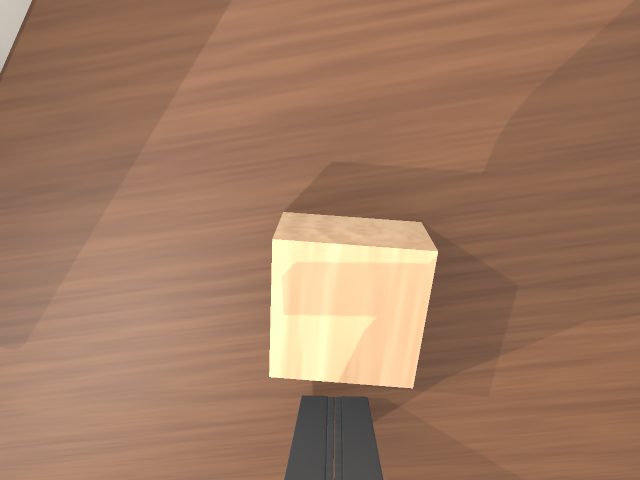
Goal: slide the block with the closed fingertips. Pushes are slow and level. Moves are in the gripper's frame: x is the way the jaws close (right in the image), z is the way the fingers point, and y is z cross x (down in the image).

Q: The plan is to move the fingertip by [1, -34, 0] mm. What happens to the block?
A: It slides along with almost no turn.

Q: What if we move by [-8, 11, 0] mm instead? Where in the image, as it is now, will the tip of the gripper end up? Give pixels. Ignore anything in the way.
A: [310, 444]
